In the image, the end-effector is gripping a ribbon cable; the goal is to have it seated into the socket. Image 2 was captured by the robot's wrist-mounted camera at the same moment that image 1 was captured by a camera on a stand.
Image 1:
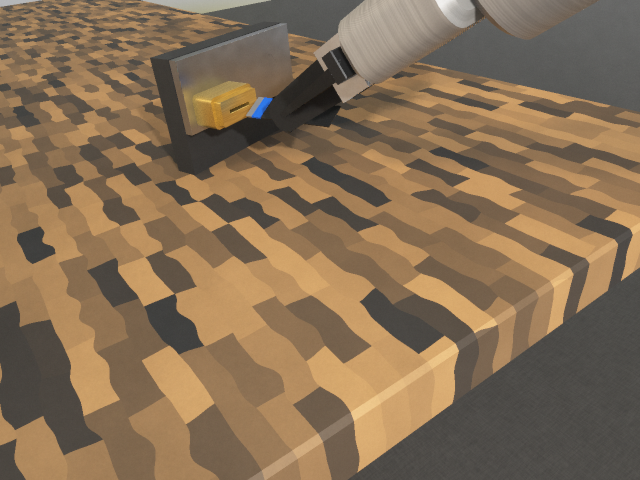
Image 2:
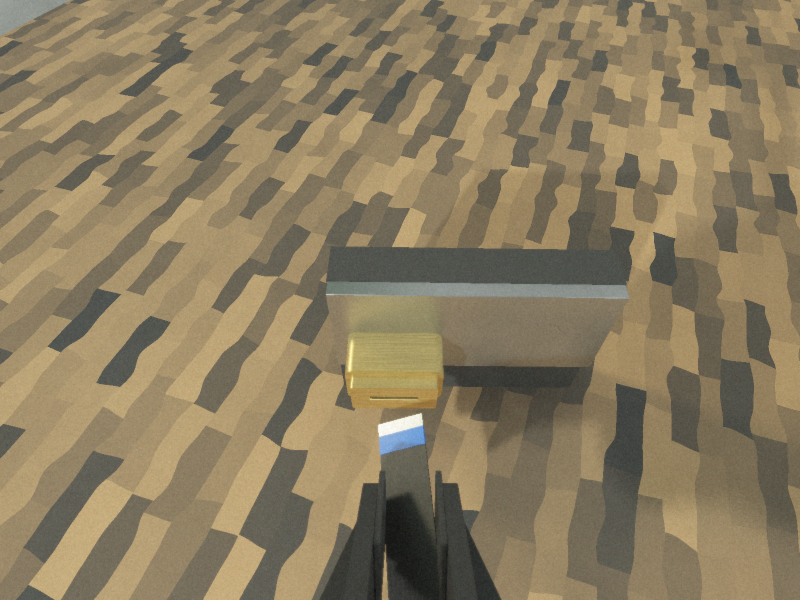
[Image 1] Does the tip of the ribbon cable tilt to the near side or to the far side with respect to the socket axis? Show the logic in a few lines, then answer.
Tip at (252,106)
50 mm back along its center line: (329,115)
If it were straight, that would be at (324,118)
The difference has a component of 4.6 px to the far side
At about 1.09 px/mm, that's 4.6 / 1.09 = 4.2 mm
Its back end leans asin(4.2 / 50) = 5° that way, so its tip points to the near side
Answer: Near side

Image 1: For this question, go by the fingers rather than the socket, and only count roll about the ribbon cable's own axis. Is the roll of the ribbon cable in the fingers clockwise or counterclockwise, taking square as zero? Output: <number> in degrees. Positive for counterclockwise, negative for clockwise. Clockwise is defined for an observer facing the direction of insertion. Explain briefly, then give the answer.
Across its tip, its midline runs from (246,116) to (259,97)
Square in the fingers, that would run from (244,111) to (260,102)
So it's rolled about 23° counterclockwise
Answer: 23

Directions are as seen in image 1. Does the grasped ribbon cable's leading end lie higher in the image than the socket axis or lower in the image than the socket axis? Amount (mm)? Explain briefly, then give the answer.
Tip at (252,106), socket at (240,107)
Gap along the axis ≈ 7.9 mm
Pushed straight in, it lands at (242,105)
Its miss has a component of 2.5 px toward the top of the picture
Scale that way ≈ 1.79 px/mm
Offset = 2.5 / 1.79 = 1.4 mm
Answer: 1.4 mm higher

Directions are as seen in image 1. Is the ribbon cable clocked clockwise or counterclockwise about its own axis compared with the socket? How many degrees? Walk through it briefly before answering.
Across its tip, its midline runs from (246,116) to (259,97)
Matched to the socket, that would run from (244,111) to (260,102)
So it's rolled about 24° counterclockwise
Answer: 24° counterclockwise

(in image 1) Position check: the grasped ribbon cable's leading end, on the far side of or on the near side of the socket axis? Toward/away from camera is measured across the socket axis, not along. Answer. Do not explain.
Far side

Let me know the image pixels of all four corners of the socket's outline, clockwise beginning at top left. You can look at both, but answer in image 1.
(230,110), (249,101), (249,104), (230,113)

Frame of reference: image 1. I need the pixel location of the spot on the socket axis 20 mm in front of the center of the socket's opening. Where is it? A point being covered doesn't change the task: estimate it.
(266,111)

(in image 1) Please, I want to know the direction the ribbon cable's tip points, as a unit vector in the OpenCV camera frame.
[-0.86, -0.21, 0.46]

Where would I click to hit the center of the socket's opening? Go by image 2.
(394,398)

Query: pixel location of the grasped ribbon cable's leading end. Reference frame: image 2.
(400,419)

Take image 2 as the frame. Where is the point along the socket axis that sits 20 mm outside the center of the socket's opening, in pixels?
(392,457)

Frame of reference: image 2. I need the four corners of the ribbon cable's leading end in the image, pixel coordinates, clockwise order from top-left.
(378,424), (421,413), (422,414), (379,426)

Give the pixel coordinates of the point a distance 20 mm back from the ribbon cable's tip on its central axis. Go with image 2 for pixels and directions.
(405,482)

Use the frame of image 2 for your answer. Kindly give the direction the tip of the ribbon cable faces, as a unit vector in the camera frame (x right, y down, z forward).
[-0.09, -0.78, 0.62]

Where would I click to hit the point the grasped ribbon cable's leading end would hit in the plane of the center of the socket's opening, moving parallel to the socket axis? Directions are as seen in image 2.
(400,397)
